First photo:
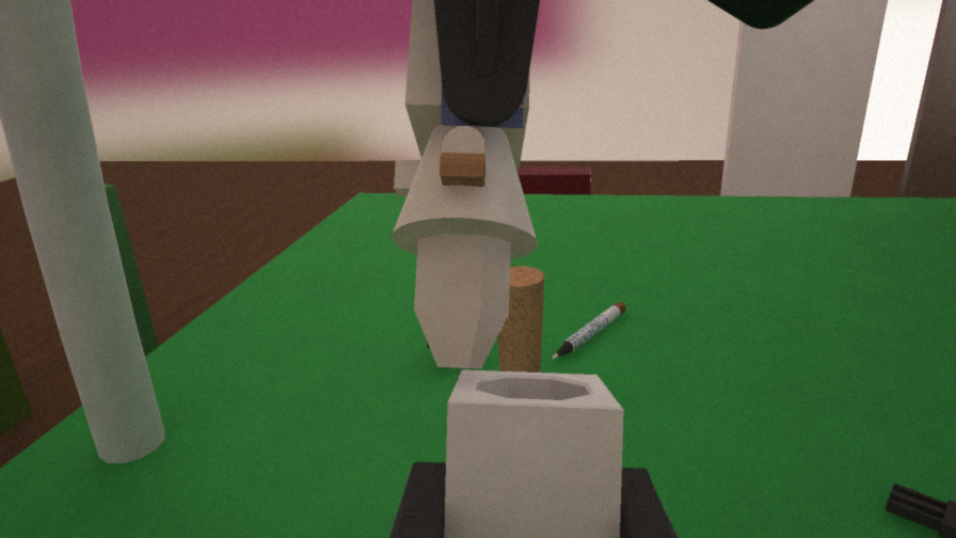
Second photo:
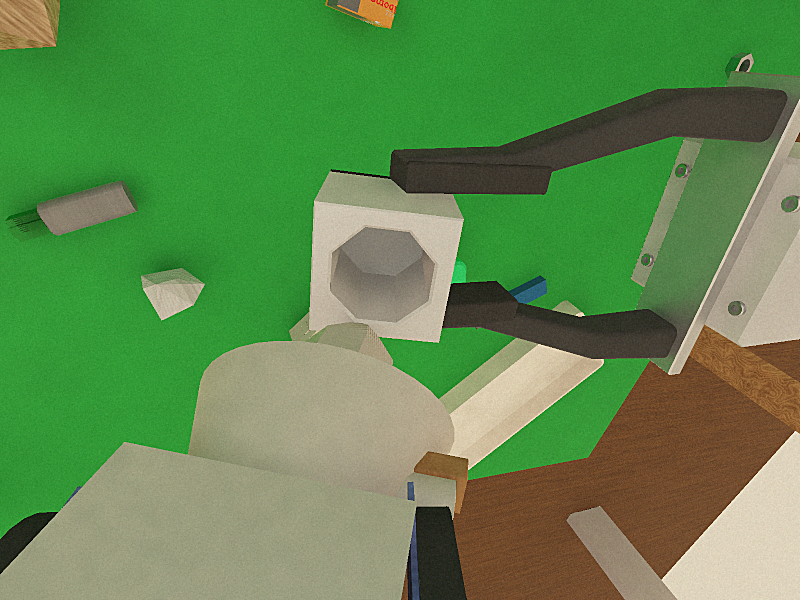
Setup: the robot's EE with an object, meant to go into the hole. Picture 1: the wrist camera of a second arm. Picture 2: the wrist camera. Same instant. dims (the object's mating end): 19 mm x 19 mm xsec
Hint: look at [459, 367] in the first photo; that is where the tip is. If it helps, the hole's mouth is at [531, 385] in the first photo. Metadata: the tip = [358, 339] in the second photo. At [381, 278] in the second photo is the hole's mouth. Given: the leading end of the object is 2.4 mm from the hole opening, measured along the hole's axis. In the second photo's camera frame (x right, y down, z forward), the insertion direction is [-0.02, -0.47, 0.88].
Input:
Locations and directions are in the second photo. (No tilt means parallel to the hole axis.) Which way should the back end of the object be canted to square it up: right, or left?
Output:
It should be canted right.
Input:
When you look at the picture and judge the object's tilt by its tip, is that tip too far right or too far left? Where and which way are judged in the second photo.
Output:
The tip is too far right.
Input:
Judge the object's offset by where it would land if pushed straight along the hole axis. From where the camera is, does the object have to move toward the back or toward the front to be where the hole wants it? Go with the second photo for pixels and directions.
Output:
front
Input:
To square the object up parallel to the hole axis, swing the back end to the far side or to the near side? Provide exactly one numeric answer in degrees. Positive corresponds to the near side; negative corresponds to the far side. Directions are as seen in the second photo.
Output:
-0.4
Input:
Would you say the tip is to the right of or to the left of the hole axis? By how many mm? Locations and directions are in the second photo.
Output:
left, 3.9 mm
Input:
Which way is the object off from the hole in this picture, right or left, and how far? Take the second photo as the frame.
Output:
Left, 3.9 mm
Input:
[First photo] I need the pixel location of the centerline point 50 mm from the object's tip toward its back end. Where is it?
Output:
[469, 134]
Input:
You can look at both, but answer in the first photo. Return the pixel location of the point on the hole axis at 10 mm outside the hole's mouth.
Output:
[533, 335]
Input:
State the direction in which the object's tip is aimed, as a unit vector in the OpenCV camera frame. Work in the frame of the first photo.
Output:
[-0.04, 0.99, -0.16]
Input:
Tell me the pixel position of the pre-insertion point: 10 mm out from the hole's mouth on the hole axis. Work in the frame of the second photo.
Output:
[380, 300]
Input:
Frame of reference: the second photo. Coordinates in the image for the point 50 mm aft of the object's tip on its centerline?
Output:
[264, 545]
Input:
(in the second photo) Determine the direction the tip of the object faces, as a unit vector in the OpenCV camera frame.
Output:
[0.16, -0.44, 0.88]
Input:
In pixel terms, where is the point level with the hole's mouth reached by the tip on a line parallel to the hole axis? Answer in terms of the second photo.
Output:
[359, 334]
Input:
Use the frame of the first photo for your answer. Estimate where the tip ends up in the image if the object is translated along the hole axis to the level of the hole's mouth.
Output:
[459, 379]
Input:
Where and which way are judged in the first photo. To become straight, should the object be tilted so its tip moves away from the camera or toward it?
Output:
It should be tilted so its tip moves away from the camera.
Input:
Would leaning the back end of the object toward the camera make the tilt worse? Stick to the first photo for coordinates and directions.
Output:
No
